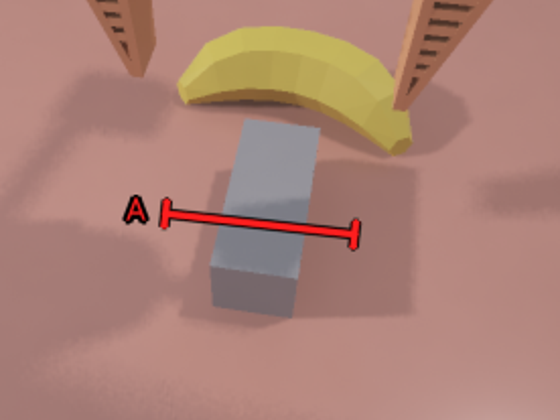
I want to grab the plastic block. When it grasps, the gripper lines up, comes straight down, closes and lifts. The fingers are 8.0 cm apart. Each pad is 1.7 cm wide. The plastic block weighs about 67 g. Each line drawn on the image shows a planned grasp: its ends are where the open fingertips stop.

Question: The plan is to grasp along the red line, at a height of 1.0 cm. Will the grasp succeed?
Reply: Yes
